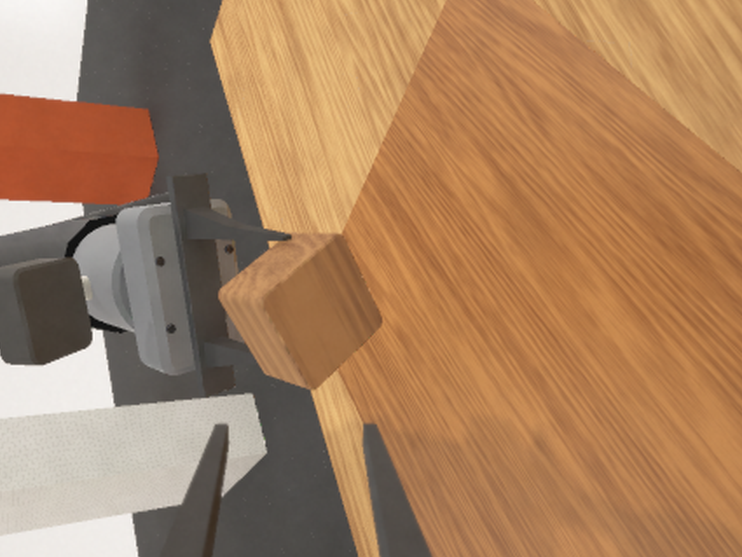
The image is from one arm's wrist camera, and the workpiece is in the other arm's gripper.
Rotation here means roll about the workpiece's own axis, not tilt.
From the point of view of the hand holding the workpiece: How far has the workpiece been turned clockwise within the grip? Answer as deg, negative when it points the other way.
25
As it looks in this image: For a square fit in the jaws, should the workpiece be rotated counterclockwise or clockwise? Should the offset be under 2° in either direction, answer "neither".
Clockwise
